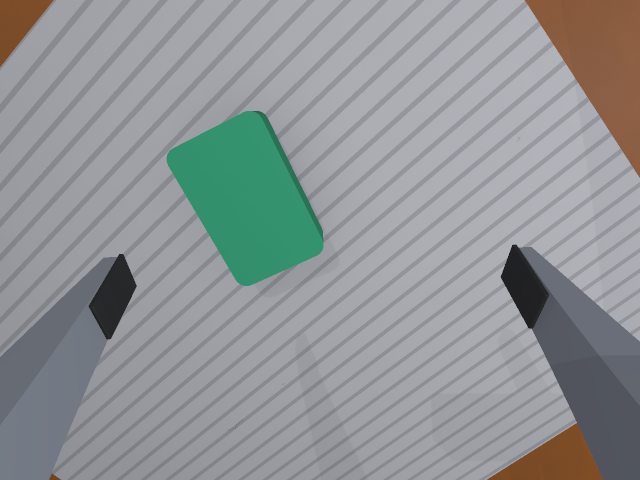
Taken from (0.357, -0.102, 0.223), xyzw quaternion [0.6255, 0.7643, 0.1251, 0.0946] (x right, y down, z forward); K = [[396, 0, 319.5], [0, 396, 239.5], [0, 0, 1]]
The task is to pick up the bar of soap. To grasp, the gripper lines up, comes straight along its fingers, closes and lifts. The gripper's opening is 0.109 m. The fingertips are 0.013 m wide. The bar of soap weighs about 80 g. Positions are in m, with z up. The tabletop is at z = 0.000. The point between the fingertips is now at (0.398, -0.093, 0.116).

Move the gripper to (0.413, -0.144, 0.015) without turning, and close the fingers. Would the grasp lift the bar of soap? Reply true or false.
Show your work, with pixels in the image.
Open fingertips: (115, 205) and (319, 200)
Their height above the table: 0.015 m
Way in: clear.
The fingers overlap it by 0.012 m from their tips.
Width at the pads: 0.056 m
Once gripped, the pads press on it about 10° from head-on.
Weight: about 80 g
Center of mass: (251, 199)
The pads can hold that.
Answer: true
